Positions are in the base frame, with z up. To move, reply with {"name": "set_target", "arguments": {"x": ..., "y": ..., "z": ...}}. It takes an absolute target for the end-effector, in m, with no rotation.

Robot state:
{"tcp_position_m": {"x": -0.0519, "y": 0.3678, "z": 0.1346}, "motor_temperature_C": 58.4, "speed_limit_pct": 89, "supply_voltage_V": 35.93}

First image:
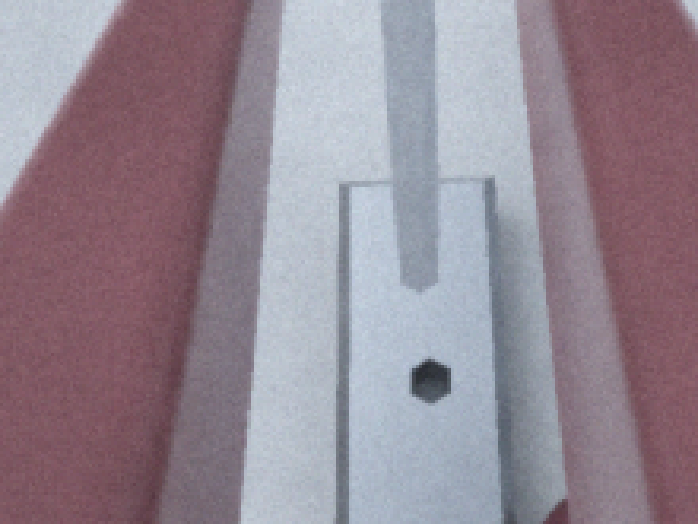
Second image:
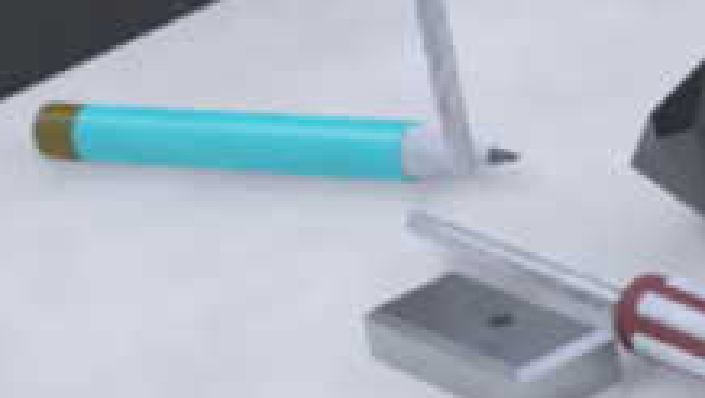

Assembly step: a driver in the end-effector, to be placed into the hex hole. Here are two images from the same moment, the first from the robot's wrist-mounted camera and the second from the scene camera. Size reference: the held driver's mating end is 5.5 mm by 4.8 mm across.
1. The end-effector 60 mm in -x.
{"name": "set_target", "arguments": {"x": -0.1119, "y": 0.3678, "z": 0.1346}}
